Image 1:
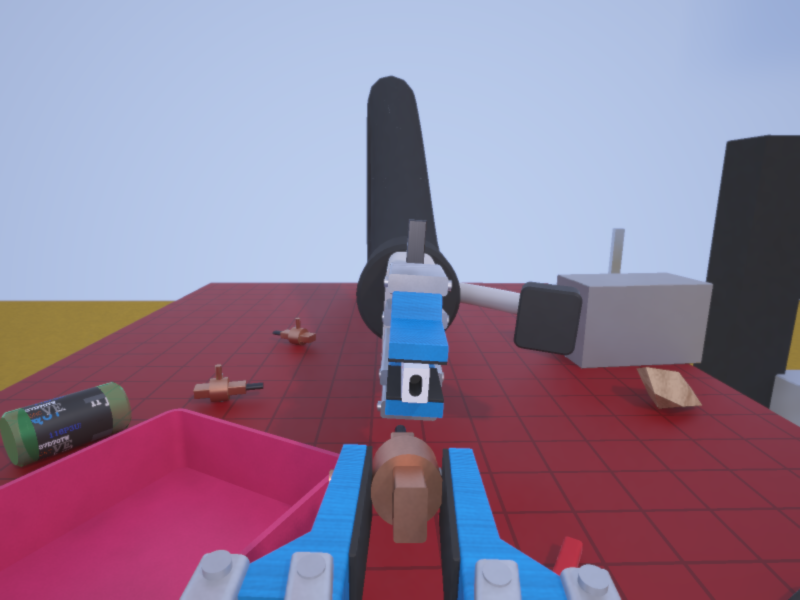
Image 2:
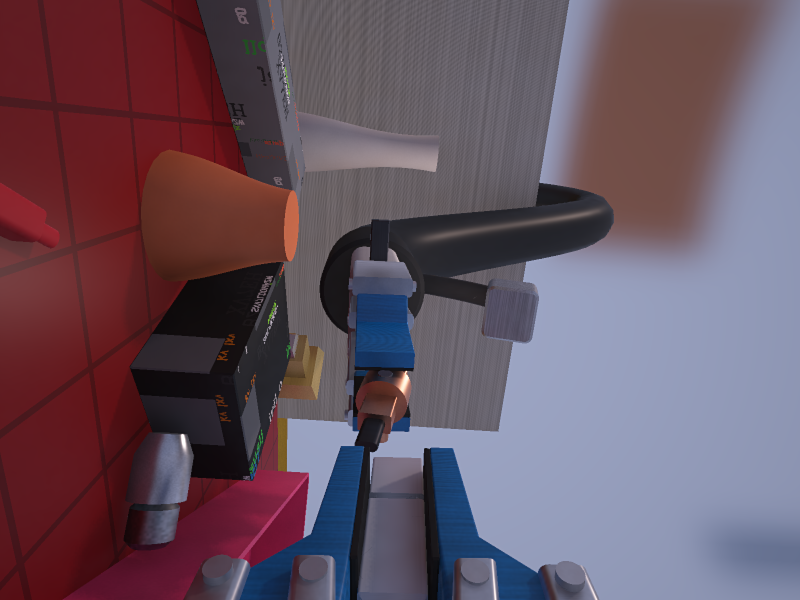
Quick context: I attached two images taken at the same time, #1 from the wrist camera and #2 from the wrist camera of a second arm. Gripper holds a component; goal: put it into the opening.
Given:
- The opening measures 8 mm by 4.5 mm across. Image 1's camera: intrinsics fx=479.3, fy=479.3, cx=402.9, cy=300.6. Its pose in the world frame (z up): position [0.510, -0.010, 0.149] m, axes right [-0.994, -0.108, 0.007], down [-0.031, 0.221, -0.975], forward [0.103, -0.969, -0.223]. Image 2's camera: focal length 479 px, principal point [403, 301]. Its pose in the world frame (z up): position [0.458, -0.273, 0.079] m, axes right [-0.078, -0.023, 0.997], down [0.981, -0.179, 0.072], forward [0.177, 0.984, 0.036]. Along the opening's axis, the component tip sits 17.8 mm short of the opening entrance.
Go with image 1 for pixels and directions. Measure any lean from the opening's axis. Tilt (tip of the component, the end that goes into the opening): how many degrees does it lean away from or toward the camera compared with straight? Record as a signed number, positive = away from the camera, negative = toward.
7°
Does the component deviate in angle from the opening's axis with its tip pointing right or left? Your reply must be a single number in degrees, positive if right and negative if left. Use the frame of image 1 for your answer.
-3
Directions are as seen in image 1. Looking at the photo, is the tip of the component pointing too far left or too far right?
It's pointing too far left.
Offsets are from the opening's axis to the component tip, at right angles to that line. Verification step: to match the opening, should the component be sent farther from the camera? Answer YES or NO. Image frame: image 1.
NO
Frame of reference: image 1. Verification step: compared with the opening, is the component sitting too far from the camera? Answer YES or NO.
YES
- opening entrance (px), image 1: [415, 385]
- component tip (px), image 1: [400, 435]
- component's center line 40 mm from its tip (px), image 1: [408, 499]
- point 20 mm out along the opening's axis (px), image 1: [417, 410]
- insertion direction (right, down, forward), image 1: [-0.01, -0.20, 0.98]
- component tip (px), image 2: [366, 446]
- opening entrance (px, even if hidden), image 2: [397, 472]
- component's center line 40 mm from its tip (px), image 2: [388, 381]
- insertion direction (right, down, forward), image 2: [-0.01, 0.29, -0.96]
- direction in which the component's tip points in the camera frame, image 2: [-0.14, 0.32, -0.94]
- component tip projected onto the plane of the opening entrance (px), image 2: [359, 487]
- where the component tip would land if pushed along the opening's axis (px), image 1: [400, 411]
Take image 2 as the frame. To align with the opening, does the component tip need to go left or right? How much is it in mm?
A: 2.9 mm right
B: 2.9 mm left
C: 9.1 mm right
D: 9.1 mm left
C
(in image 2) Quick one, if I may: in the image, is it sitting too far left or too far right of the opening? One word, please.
left
